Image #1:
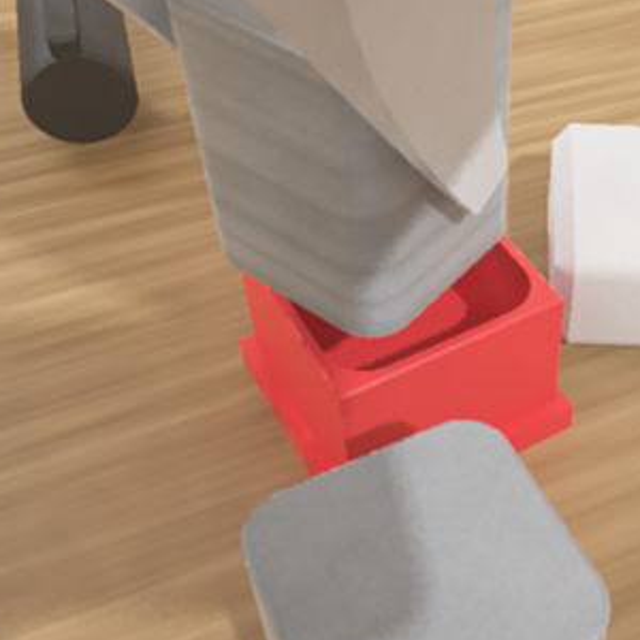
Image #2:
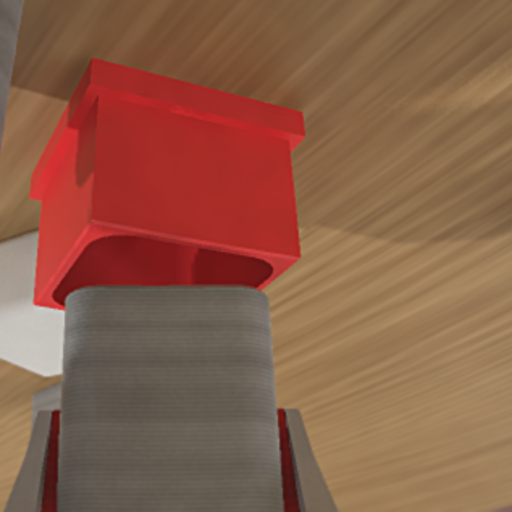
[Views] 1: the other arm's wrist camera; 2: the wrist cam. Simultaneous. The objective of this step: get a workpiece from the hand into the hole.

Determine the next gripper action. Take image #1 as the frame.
Roll the workpiece 22 degrees clockwise, as seen from its back end. Shift the workpiece 3.6 mm right and 1.9 mm to the far side. Then guide it straight in.
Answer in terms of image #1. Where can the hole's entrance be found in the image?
(395, 268)
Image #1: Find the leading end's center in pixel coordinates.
(366, 237)
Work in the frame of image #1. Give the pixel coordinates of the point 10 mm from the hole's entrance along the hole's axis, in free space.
(392, 212)
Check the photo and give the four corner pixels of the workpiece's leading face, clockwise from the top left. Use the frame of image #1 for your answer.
(213, 251), (356, 146), (513, 224), (378, 348)
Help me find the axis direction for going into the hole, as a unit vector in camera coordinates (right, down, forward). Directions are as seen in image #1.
[-0.03, 0.71, 0.70]
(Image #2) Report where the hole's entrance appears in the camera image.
(158, 286)
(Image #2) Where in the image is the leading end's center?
(167, 322)
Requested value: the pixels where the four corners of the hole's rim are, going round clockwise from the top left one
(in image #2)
(98, 228), (287, 262), (205, 329), (43, 304)
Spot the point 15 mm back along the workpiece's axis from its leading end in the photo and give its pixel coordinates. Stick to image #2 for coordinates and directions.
(168, 417)
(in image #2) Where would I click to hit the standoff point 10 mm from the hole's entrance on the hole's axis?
(159, 345)
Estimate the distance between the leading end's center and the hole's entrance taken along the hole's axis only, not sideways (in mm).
7.7
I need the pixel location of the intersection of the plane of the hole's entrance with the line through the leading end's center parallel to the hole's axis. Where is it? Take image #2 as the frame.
(167, 276)
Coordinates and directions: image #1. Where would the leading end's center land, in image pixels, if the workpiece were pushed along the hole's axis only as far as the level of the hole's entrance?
(369, 280)
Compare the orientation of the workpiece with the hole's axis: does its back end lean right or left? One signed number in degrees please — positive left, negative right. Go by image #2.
0
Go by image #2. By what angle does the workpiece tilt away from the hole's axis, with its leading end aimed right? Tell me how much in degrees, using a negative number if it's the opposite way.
0
